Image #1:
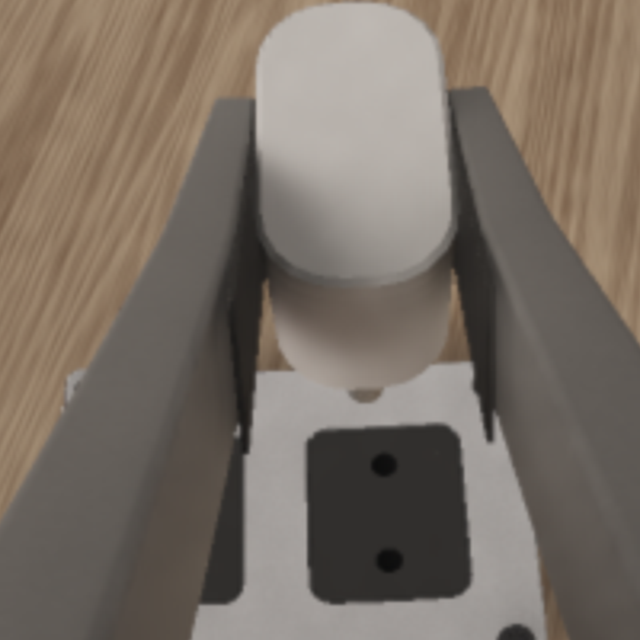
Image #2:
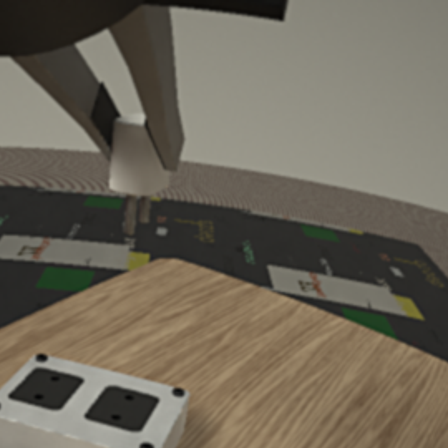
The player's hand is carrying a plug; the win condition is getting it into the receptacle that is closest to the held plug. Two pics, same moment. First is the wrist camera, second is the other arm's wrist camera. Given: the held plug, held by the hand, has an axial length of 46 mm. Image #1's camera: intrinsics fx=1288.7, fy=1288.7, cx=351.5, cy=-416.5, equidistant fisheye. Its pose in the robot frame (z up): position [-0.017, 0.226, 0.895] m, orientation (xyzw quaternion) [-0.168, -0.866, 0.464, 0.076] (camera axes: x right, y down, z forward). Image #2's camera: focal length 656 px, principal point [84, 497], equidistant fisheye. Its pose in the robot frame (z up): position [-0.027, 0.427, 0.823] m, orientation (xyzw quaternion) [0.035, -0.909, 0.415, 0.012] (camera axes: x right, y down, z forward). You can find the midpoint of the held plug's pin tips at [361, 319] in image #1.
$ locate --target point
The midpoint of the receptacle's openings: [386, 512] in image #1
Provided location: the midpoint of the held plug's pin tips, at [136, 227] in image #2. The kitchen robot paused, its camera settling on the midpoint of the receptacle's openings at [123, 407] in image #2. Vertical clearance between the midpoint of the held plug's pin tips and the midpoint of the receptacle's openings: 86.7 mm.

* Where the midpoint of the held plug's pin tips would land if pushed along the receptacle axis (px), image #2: [119, 403]
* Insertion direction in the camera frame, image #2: [-0.05, 0.75, 0.65]
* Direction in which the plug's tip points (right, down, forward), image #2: [-0.05, 0.75, 0.65]
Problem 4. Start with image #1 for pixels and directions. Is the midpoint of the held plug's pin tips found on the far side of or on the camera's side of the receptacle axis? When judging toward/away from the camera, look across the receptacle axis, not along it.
Far side
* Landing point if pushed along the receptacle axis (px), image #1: [370, 499]
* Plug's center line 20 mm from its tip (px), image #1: [358, 250]
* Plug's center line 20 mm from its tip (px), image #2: [140, 181]
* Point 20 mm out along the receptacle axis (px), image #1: [386, 483]
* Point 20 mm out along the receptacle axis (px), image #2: [126, 370]
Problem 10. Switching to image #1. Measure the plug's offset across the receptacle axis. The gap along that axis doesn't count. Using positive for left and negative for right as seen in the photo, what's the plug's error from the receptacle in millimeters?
+3 mm
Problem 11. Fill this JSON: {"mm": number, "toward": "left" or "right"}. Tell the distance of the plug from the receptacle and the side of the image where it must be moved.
{"mm": 3, "toward": "right"}
